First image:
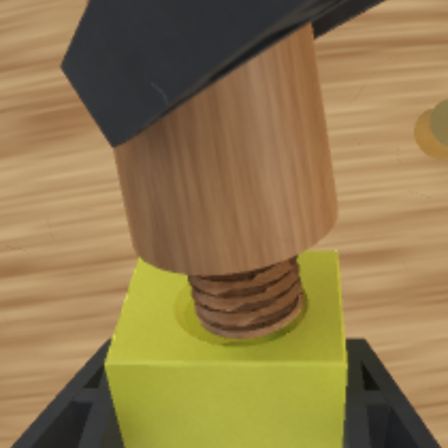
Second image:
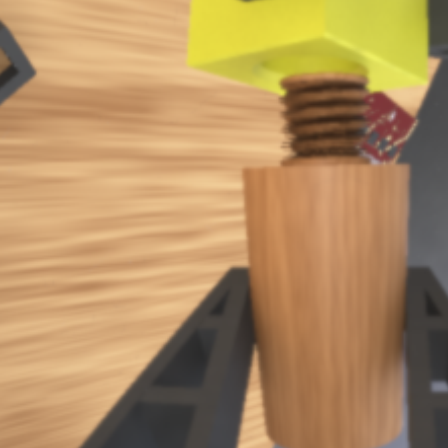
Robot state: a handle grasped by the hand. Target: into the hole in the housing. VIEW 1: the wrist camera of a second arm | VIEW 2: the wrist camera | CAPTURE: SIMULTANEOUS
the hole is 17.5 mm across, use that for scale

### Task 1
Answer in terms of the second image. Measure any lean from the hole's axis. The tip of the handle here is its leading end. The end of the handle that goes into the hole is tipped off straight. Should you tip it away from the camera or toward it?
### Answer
away
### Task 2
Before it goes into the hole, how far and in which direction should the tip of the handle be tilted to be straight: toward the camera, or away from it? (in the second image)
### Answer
7° away from the camera
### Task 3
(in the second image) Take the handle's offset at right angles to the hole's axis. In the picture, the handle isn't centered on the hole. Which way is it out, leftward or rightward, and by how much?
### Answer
Rightward, 2.5 mm
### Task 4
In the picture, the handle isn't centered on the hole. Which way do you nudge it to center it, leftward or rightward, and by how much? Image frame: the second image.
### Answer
Leftward, 2.5 mm
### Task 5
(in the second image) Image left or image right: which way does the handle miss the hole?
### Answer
Image right
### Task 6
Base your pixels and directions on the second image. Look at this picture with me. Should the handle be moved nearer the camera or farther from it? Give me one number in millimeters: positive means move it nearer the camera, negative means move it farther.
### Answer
-4.0 mm
